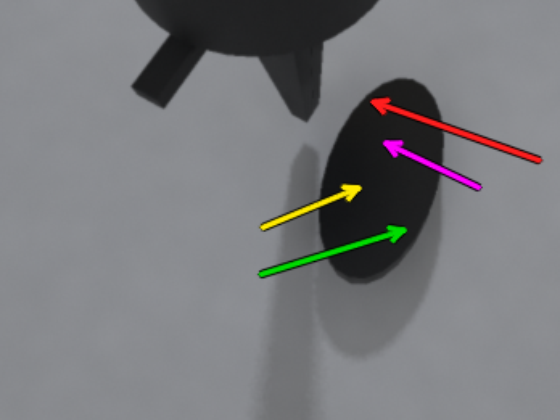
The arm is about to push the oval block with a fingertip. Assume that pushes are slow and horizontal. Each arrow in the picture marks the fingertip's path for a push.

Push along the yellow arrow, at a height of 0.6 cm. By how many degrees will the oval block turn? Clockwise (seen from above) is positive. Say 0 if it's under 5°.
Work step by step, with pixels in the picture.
The push goes from (263, 227) to (357, 188).
In the picture, it goes mostly right.
The center of mass is at (382, 178).
The push's line passes through the center of mass.
Pushing right, through the center of mass, slides it with almost no turn.
Answer: 0
